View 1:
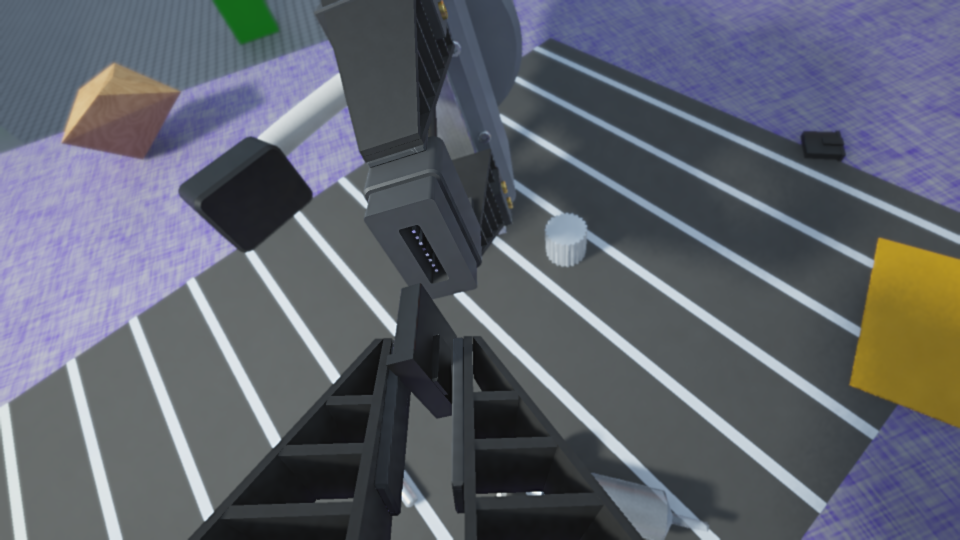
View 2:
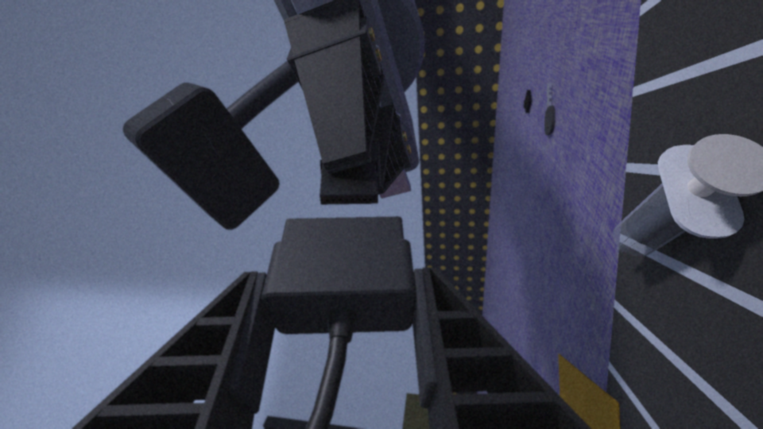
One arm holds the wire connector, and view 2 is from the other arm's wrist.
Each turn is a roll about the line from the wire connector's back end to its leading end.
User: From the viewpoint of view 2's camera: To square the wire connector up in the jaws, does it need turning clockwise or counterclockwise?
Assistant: counterclockwise

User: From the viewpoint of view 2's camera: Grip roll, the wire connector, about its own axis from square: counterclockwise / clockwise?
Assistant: clockwise

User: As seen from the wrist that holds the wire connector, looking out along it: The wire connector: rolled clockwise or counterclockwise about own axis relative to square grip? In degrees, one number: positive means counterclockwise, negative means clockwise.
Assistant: 20
